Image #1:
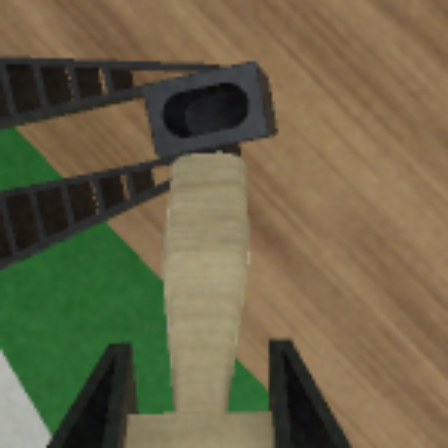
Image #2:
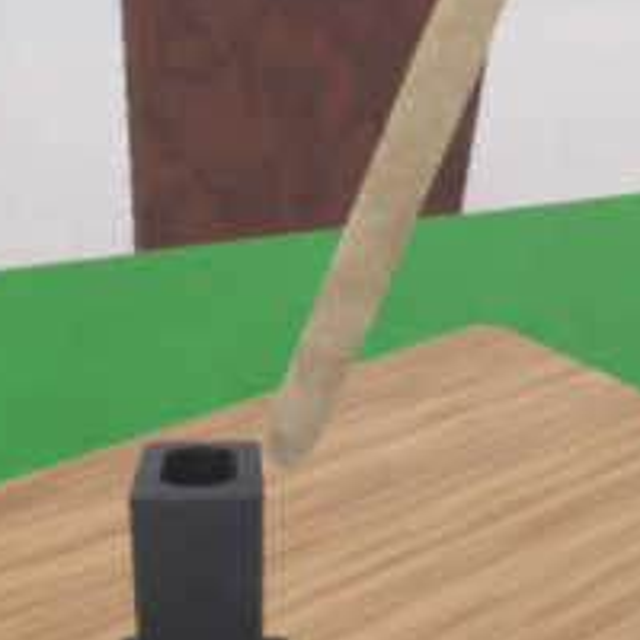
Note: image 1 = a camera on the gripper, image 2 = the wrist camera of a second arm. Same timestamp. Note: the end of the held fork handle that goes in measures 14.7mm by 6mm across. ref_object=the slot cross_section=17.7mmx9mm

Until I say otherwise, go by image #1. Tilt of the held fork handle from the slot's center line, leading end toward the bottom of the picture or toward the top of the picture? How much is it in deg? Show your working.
Leading end at (209, 161)
50 mm back along its center line: (204, 285)
If it were straight, that would be at (174, 171)
The difference has a component of 115.5 px toward the bottom of the picture
At about 6.44 px/mm, that's 115.5 / 6.44 = 17.9 mm
Its rear end leans asin(17.9 / 50) = 21° that way, so its leading end points toward the top of the picture
Answer: Up, 21°

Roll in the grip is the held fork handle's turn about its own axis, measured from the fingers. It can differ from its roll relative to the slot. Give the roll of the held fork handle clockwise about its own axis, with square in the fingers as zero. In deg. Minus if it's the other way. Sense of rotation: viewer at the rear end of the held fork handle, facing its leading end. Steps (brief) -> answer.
Across its leading end, its midline runs from (187, 161) to (230, 160)
Square in the fingers, that would run from (187, 161) to (230, 160)
So it's rolled about 0°
Answer: 0

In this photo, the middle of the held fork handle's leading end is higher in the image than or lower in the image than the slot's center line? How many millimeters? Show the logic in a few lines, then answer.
Leading end at (209, 161), slot at (205, 110)
Gap along the axis ≈ 1.0 mm
Pushed straight in, it lands at (209, 161)
Its miss has a component of 50.6 px toward the bottom of the picture
Scale that way ≈ 5.09 px/mm
Offset = 50.6 / 5.09 = 9.9 mm
Answer: Lower, 9.9 mm

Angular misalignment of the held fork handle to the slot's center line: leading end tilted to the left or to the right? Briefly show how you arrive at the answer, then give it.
Leading end at (209, 161)
50 mm back along its center line: (204, 285)
If it were straight, that would be at (174, 171)
The difference has a component of 27.3 px to the right
At about 6.37 px/mm, that's 27.3 / 6.37 = 4.3 mm
Its rear end leans asin(4.3 / 50) = 5° that way, so its leading end points to the left
Answer: Left

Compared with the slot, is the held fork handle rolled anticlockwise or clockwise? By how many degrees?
Clockwise, 10°
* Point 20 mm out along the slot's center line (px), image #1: (193, 108)
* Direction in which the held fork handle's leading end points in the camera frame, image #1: [0.02, -0.59, 0.81]
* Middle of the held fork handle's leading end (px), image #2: (283, 459)
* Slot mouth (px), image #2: (199, 465)
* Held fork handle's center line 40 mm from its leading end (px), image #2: (438, 86)
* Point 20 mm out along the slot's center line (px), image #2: (195, 285)
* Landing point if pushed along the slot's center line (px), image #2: (283, 467)

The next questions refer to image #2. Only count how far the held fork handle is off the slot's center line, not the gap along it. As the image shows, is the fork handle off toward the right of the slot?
Yes
